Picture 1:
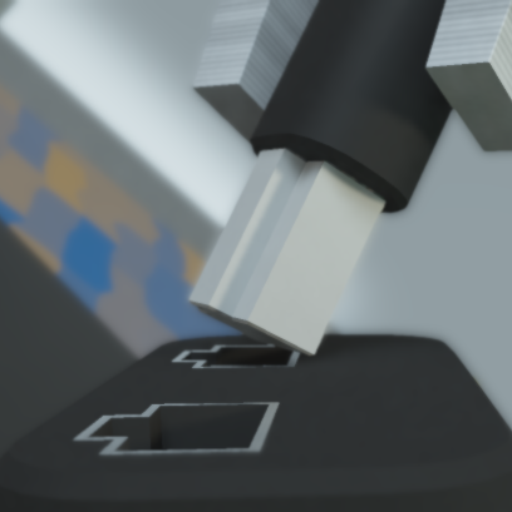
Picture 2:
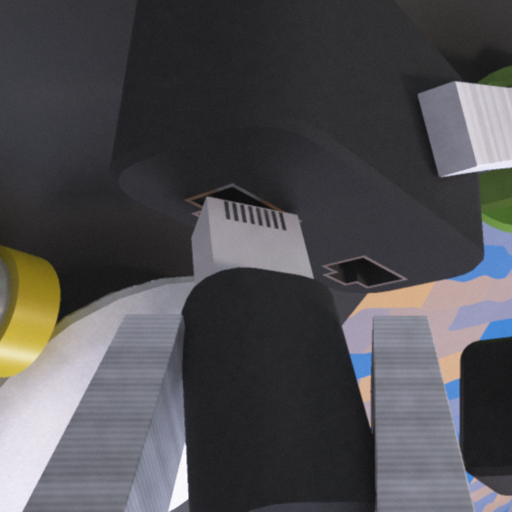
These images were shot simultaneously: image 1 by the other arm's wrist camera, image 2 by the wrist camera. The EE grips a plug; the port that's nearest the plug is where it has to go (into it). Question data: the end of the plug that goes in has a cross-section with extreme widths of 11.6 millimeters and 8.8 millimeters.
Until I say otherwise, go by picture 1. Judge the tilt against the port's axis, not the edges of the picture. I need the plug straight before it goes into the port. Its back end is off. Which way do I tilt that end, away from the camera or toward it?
Toward the camera.

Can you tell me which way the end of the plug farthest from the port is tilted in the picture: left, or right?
Right

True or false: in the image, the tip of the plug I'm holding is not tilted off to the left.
False
